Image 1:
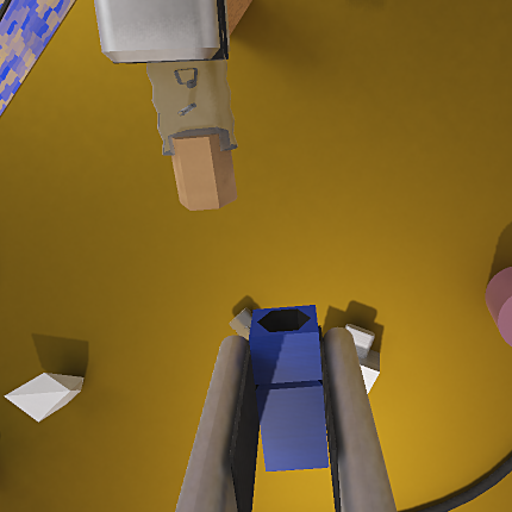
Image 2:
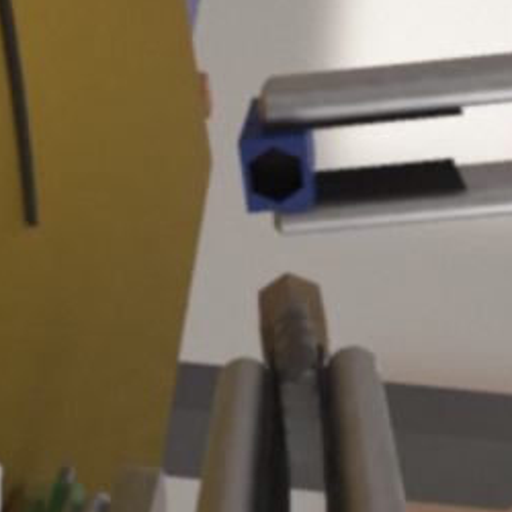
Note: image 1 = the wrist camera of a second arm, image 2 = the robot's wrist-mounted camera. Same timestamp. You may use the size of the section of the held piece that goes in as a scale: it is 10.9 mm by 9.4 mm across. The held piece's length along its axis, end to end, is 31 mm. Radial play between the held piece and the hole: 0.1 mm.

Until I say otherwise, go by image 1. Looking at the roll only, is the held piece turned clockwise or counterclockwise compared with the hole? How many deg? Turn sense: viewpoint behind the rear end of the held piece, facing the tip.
Clockwise, 1 degree
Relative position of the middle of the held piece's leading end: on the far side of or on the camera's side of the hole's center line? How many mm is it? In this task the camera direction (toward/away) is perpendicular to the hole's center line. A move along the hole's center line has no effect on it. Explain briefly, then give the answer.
Image 1: tip at (208, 201), hole at (283, 319)
Image 2: tip at (290, 302), hole at (276, 175)
Let g be the gap along the axis, d the offset away from image 1's camera, and s the offset to the right in image 1
s ≈ -11.8 mm
In image 1 it looks 23.0 mm out along the axis: 0.89 g + 0.45 d + 0.03 s = 23.0
In image 2 it looks 5.3 mm across the axis (right is positive): -0.92 d - 0.39 s = 5.3
Solving: g = 26.6 mm, d = -0.8 mm
Answer: Camera's side, 0.8 mm
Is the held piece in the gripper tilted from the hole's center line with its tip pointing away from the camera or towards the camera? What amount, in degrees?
Away, 5 degrees
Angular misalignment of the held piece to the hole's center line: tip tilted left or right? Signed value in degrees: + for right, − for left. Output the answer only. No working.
1
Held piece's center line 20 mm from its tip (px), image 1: (191, 90)
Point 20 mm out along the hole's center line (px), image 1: (274, 227)
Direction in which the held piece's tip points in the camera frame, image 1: [0.09, 0.92, 0.39]
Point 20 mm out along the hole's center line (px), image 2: (269, 217)
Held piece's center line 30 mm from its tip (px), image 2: (303, 418)
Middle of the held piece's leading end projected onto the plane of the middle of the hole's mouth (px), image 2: (295, 233)
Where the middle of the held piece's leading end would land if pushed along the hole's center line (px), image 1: (226, 329)
